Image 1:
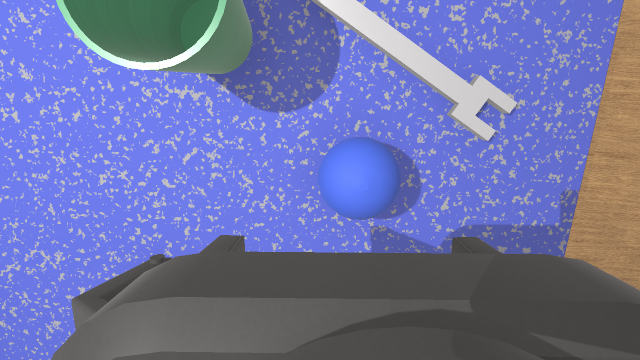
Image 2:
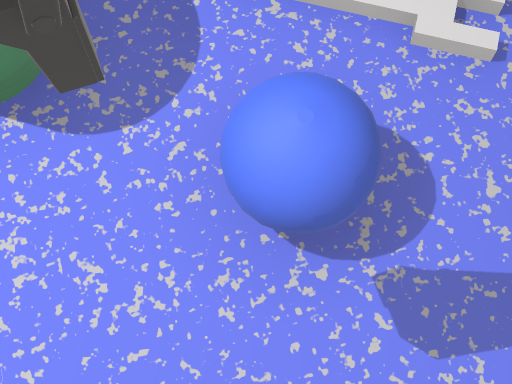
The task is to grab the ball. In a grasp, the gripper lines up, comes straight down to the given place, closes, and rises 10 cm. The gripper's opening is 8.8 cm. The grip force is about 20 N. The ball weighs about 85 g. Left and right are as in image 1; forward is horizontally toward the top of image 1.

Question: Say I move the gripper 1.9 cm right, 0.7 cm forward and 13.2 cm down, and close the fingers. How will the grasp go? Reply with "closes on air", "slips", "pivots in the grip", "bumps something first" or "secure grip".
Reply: secure grip

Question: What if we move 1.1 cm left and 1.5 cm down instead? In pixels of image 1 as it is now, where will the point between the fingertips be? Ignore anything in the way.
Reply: (322, 236)

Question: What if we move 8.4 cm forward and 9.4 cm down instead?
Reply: (339, 75)

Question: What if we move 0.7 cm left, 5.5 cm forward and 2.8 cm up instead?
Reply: (335, 117)

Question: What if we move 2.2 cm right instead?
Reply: (398, 249)
